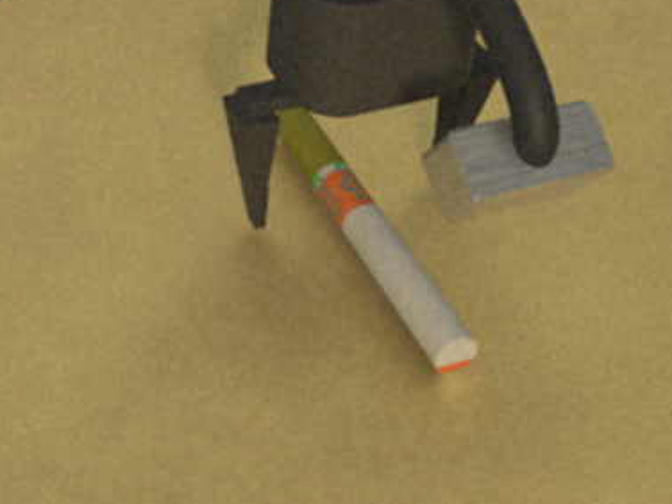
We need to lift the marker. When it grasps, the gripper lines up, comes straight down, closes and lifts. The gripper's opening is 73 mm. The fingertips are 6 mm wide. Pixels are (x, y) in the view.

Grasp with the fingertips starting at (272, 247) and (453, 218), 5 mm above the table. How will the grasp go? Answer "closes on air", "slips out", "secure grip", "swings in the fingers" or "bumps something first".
secure grip
